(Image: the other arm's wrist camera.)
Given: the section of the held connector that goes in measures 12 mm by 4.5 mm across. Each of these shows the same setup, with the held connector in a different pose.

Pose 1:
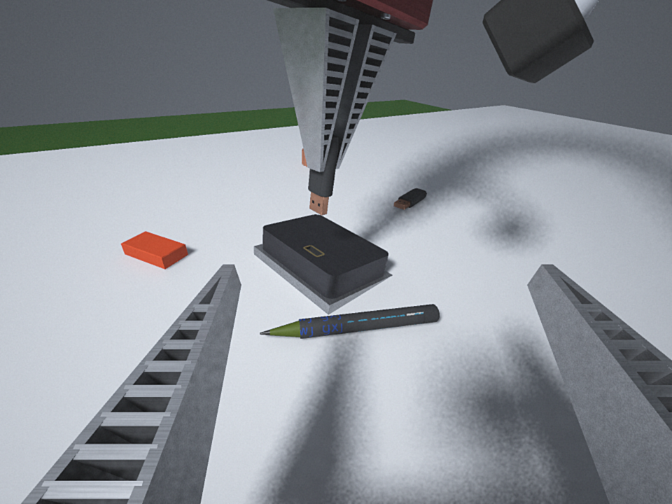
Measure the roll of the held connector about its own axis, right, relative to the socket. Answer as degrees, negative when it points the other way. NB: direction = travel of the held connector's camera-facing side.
0.0
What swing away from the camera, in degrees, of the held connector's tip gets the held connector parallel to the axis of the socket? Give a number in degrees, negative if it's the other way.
-0.1
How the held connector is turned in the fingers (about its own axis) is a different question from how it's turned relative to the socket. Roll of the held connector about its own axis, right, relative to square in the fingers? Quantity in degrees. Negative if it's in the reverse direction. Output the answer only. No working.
-6.8
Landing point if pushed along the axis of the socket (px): (313, 250)
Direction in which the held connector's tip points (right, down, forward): [-0.13, 0.87, 0.47]

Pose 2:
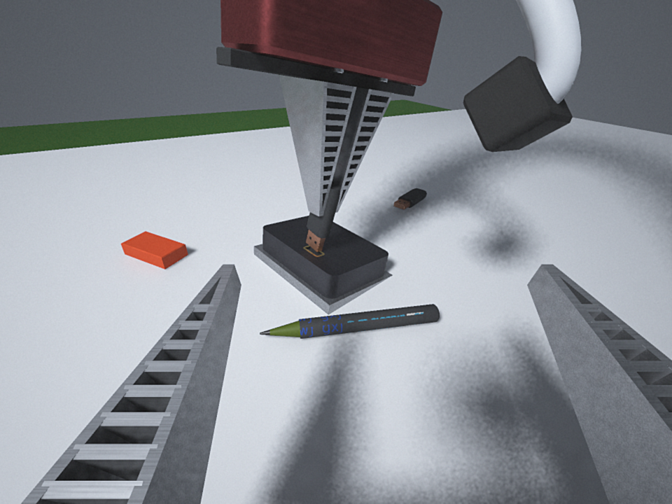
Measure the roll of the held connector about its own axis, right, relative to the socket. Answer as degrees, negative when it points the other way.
0.8
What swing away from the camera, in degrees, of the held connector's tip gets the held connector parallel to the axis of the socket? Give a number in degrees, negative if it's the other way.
-6.5
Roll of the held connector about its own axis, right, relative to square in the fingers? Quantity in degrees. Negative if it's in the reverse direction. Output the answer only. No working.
-1.8
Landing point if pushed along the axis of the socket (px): (313, 249)
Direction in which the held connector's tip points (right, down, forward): [-0.24, 0.80, 0.56]

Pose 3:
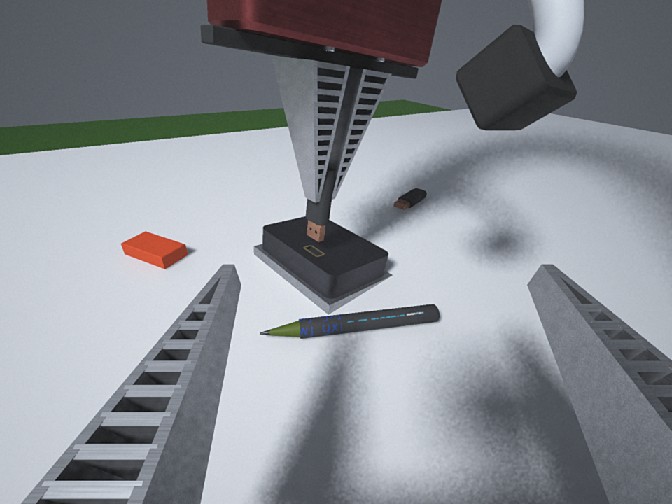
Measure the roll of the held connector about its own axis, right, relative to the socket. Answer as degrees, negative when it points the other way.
0.0
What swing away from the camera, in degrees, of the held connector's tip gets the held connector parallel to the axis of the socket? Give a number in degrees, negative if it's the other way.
0.0
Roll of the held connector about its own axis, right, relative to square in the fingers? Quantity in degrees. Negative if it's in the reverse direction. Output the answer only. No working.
0.0
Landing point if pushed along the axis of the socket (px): (313, 250)
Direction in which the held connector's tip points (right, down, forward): [-0.12, 0.87, 0.47]

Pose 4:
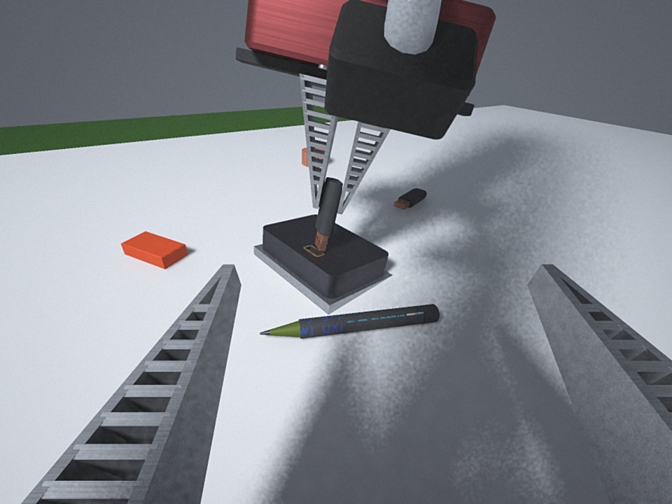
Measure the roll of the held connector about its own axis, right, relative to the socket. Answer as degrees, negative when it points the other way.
-27.4
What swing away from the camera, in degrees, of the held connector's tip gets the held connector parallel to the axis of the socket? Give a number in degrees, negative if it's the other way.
5.2
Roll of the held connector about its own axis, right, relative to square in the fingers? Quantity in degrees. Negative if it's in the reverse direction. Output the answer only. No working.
20.5
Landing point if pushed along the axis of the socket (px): (319, 248)
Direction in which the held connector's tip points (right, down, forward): [-0.21, 0.90, 0.38]

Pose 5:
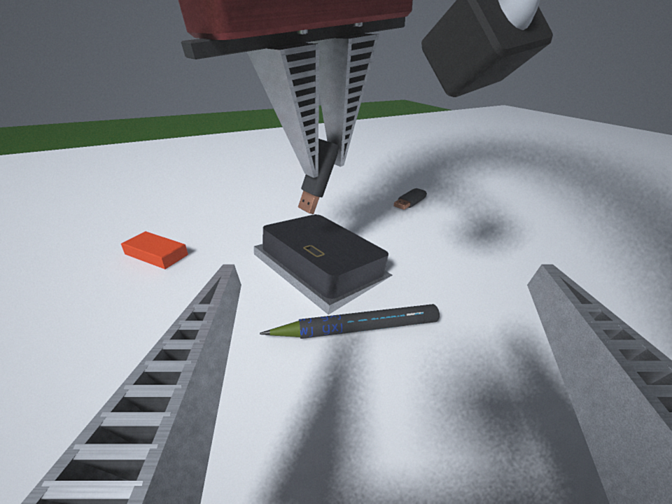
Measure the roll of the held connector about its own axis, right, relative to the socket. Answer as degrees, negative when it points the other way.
0.4
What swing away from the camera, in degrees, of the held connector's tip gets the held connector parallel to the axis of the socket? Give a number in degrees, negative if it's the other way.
12.6
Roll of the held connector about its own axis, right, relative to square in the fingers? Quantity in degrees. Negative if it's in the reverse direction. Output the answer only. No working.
2.3
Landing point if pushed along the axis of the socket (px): (303, 240)
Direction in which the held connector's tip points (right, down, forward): [-0.34, 0.91, 0.24]

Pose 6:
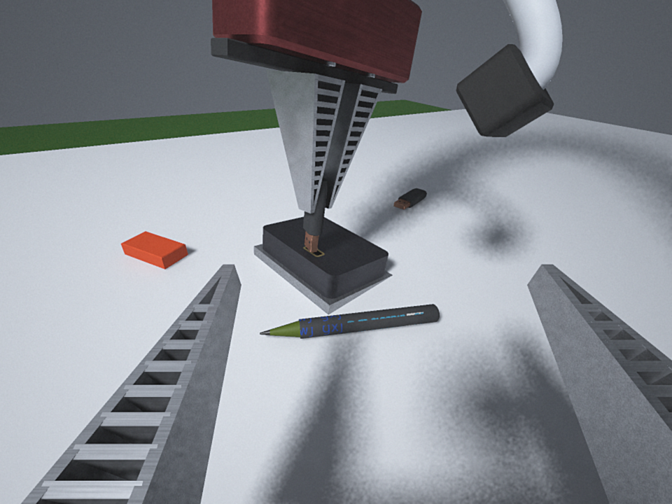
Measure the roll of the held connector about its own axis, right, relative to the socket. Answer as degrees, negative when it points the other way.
-19.9
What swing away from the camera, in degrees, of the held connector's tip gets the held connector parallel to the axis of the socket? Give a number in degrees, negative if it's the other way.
3.8
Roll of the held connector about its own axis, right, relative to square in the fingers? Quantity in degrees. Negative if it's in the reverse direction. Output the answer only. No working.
-28.3
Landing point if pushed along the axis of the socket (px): (310, 252)
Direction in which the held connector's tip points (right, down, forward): [-0.12, 0.90, 0.41]
